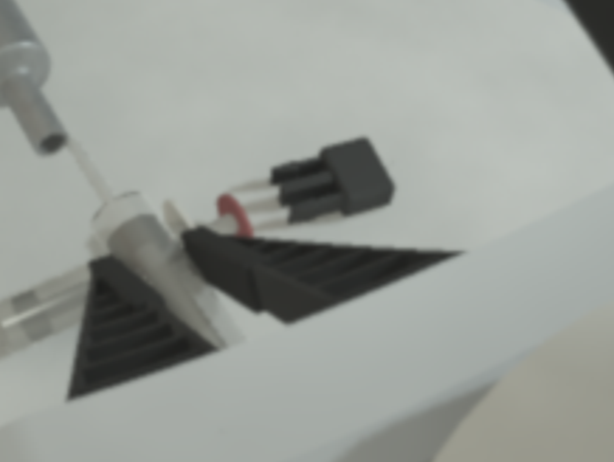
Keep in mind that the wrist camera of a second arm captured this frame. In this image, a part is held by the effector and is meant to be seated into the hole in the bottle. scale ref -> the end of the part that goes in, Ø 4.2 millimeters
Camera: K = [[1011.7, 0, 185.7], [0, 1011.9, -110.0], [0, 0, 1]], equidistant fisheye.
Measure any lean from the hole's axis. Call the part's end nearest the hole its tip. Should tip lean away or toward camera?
away

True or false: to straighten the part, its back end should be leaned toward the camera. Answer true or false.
true

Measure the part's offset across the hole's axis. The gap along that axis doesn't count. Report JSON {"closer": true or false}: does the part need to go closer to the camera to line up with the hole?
{"closer": true}

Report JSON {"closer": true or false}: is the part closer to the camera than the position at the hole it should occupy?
{"closer": false}

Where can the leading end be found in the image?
x=71, y=142

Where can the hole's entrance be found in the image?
x=51, y=143

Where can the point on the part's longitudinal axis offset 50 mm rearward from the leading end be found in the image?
x=174, y=294

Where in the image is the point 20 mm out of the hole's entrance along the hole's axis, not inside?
x=86, y=200

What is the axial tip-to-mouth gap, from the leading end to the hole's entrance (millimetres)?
1 mm

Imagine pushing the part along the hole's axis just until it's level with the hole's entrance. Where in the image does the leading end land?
x=69, y=139

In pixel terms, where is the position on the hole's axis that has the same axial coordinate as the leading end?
x=53, y=146
